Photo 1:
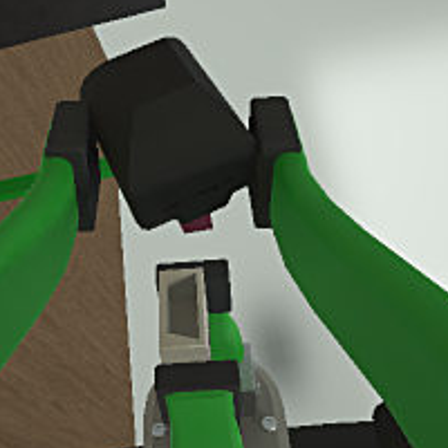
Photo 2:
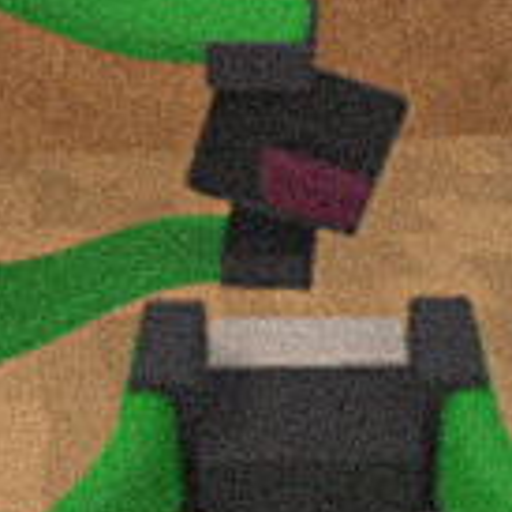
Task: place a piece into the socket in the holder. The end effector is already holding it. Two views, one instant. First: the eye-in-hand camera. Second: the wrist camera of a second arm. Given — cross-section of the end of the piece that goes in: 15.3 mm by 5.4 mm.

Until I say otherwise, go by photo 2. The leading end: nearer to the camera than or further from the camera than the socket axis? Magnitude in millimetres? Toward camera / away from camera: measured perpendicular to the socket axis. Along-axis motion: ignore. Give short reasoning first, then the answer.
Photo 2: leading end at [315, 200], socket at [307, 354]
Photo 1: leading end at [185, 207], socket at [181, 305]
Let g be the gap along the axis, d the offset away from photo 2's camera, and s the offset to the right in photo 2
s ≈ 1.3 mm
In photo 2 it looks 20.9 mm out along the axis: 0.59 g - 0.81 d + 0.01 s = 20.9
In photo 1 it looks 3.8 mm across the axis (right is positive): -0.99 d + 0.12 s = 3.8
Solving: g = 30.3 mm, d = -3.7 mm
Answer: nearer, 3.7 mm
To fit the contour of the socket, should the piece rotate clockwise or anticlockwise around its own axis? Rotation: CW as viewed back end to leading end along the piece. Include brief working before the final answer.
Across its leading end, its midline runs from [266, 186] to [363, 214]
Matched to the socket, that would run from [263, 204] to [366, 197]
So it's rolled about 21° anticlockwise
Answer: clockwise
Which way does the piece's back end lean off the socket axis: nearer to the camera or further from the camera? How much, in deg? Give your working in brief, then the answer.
Leading end at [315, 200]
30 mm back along its center line: [289, 124]
If it were straight, that would be at [313, 112]
The difference has a component of 10.9 px further from the camera
At about 5.85 px/mm, that's 10.9 / 5.85 = 1.9 mm
Its back end leans asin(1.9 / 30) = 4° that way, so its leading end points nearer to the camera
Answer: further, 4°
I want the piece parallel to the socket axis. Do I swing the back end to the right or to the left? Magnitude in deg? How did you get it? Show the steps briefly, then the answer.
Leading end at [315, 200]
30 mm back along its center line: [289, 124]
If it were straight, that would be at [313, 112]
The difference has a component of 23.5 px to the left
At about 6.23 px/mm, that's 23.5 / 6.23 = 3.8 mm
Its back end leans asin(3.8 / 30) = 7° that way, so its leading end points to the right
Answer: right, 7°
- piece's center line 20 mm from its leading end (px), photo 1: [168, 141]
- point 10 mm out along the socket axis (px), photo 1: [177, 278]
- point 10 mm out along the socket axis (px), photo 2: [306, 306]
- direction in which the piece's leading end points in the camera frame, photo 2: [0.12, 0.51, -0.85]
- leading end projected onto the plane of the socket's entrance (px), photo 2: [318, 328]
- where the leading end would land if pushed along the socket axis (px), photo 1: [197, 299]
